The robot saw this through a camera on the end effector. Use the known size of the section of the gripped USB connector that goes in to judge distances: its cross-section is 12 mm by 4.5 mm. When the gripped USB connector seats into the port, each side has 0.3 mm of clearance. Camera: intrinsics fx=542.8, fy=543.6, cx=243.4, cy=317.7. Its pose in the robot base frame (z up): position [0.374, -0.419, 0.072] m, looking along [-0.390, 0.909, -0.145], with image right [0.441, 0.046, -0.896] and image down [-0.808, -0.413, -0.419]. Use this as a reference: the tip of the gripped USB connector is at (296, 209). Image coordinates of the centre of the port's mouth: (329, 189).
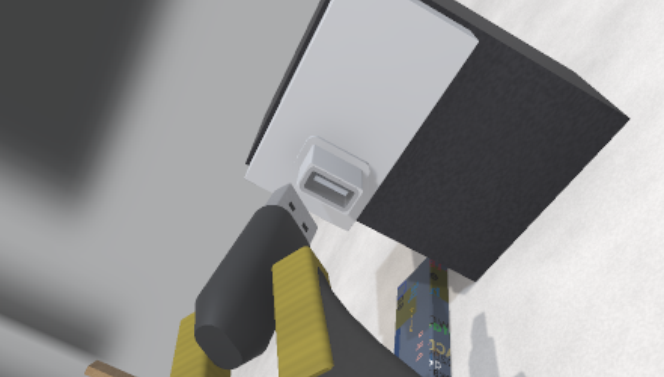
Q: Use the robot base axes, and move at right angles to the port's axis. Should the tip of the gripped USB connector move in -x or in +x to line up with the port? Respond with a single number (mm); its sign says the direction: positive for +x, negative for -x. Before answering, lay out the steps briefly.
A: Move right ≈ 7.0 mm, along [0.36, -0.10, -0.93]
Move away from the camera ≈ 5.8 mm, along [-0.89, 0.24, -0.38]
x: 7.0 × 0.36 + 5.8 × -0.89 = -2.6 mm
=> -2.6

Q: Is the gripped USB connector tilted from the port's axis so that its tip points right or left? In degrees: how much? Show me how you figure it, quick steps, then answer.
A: Tip at (296, 209)
30 mm back along its center line: (254, 283)
If it were straight, that would be at (282, 286)
The difference has a component of 27.8 px left
At about 5.61 px/mm, that's 27.8 / 5.61 = 5.0 mm
Its rear end leans asin(5.0 / 30) = 10° that way, so its tip points right
=> right, 10°

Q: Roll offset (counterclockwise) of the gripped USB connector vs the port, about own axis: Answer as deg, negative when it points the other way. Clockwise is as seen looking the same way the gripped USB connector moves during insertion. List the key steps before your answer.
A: Across its tip, its midline runs from (282, 186) to (310, 231)
Matched to the port, that would run from (273, 195) to (319, 223)
So it's rolled about 30° clockwise
=> -30

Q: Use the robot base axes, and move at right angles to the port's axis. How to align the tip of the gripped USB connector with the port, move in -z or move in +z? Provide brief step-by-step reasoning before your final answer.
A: Move right ≈ 7.0 mm, along [0.36, -0.10, -0.93]
Move away from the camera ≈ 5.8 mm, along [-0.89, 0.24, -0.38]
z: 7.0 × -0.93 + 5.8 × -0.38 = -8.7 mm
=> -z

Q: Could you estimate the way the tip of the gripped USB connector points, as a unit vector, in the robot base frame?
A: [0.33, 0.93, -0.15]

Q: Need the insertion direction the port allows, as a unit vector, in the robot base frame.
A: [0.26, 0.96, 0.00]

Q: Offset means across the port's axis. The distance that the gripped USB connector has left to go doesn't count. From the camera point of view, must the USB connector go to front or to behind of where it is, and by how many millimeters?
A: To behind, 5.8 mm

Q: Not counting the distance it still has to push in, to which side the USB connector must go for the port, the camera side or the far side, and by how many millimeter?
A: To the far side, 5.8 mm.

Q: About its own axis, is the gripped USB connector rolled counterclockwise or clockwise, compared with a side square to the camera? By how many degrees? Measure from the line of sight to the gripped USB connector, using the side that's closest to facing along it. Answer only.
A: clockwise, 31°

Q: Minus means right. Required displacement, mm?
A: -7.0 mm

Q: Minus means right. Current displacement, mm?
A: 7.0 mm
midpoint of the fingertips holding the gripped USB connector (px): (251, 298)
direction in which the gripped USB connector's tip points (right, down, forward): [0.32, -0.59, 0.74]
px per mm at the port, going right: 3.9
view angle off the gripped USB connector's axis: 30°
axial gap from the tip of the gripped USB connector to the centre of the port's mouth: 24.5 mm
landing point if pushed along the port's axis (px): (304, 165)
